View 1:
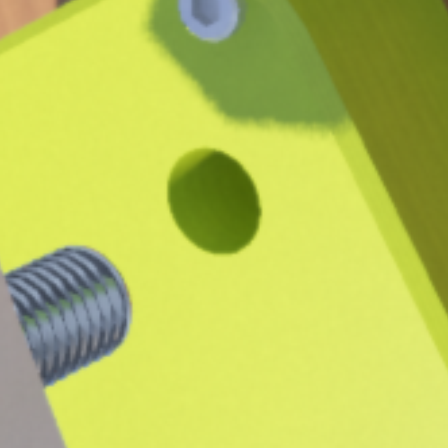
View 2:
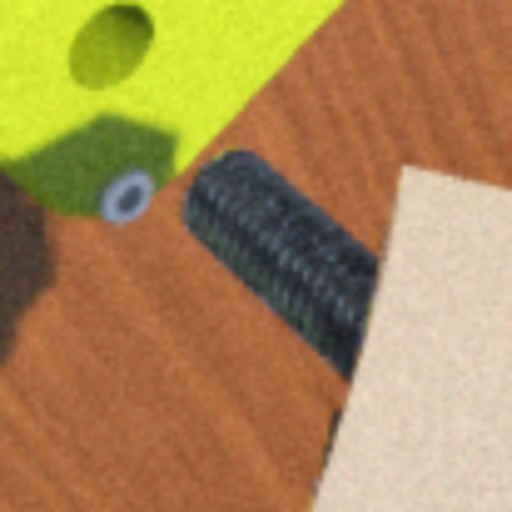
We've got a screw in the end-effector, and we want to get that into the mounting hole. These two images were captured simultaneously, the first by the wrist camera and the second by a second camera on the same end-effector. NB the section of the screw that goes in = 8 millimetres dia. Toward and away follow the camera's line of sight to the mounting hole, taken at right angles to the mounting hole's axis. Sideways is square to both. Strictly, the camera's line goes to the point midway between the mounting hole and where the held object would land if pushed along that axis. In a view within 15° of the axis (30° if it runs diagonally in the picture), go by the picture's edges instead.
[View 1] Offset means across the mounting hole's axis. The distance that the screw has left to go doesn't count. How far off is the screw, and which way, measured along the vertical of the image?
2.3 mm toward the bottom
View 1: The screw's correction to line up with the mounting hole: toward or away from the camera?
Away
